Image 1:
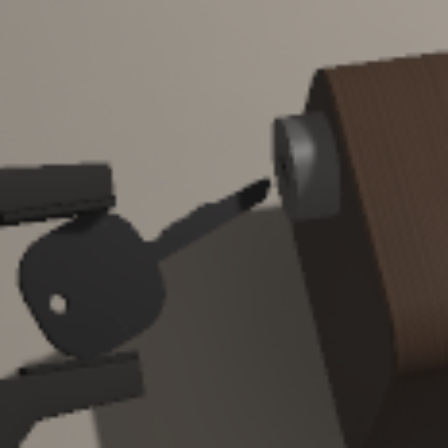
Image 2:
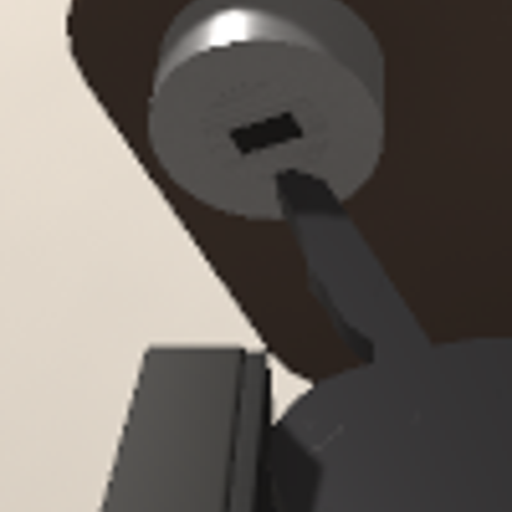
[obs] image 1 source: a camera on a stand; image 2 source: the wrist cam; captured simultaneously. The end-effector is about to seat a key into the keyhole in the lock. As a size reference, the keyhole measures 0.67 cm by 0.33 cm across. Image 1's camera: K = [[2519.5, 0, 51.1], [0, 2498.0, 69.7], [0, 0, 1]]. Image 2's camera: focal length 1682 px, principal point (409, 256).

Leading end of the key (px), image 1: (267, 181)
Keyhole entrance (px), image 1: (284, 169)
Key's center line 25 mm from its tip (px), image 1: (170, 237)
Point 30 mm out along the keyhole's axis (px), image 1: (144, 188)
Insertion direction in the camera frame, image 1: [0.98, -0.13, 0.11]
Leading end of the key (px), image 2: (284, 183)
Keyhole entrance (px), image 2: (266, 133)
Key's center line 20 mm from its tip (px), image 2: (355, 298)
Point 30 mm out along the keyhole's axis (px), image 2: (241, 366)
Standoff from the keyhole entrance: 3.3 mm
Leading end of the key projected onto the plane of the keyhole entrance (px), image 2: (286, 160)
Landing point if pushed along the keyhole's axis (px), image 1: (282, 179)

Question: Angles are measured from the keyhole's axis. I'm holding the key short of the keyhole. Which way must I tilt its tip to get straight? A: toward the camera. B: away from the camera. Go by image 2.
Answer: A

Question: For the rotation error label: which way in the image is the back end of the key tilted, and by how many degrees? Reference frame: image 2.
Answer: Right, 20°

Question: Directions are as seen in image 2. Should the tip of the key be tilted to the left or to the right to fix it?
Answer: The tip should be tilted to the right.

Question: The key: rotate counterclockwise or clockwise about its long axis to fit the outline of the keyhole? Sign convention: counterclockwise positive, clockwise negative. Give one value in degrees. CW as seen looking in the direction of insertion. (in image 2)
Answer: 22

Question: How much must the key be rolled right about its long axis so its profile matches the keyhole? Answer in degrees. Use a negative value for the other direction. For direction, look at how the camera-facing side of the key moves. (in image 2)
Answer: -22

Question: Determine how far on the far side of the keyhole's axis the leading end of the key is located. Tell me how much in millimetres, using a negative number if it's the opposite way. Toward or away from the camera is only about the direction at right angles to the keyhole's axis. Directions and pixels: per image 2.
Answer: 3.2

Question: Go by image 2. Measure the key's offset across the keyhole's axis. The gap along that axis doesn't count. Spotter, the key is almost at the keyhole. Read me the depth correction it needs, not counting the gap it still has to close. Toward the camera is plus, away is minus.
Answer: +3.2 mm

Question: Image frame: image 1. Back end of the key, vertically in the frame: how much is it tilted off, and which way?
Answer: 21°, down

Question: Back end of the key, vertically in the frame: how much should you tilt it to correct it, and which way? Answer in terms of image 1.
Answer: 21°, up
